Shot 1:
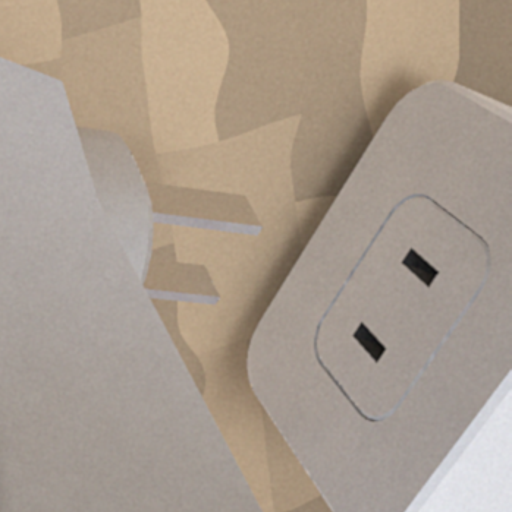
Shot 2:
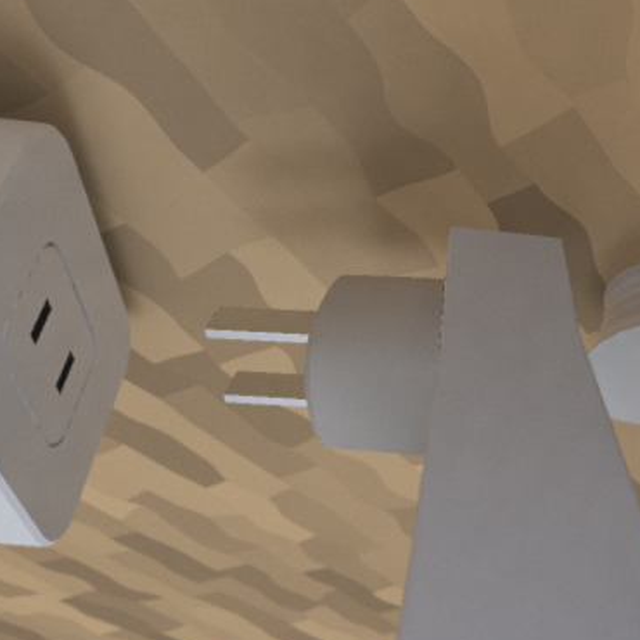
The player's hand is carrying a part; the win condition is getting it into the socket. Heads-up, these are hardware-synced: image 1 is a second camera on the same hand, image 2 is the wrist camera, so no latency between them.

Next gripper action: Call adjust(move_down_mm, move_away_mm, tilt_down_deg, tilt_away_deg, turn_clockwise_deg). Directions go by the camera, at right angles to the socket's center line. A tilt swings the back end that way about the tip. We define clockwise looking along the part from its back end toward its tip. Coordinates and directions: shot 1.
adjust(-0.5, -1.3, -11, 2, -14)
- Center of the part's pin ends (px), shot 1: (232, 251)
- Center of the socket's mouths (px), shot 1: (394, 305)
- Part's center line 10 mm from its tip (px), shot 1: (164, 243)
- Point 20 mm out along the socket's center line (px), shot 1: (273, 262)
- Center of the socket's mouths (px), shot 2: (53, 347)
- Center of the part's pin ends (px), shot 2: (220, 354)
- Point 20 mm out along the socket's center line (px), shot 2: (184, 359)
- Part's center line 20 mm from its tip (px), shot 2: (343, 361)
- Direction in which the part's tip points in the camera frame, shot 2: [-0.99, -0.06, 0.12]
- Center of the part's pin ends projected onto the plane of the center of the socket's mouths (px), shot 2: (54, 339)
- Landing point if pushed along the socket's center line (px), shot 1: (386, 306)
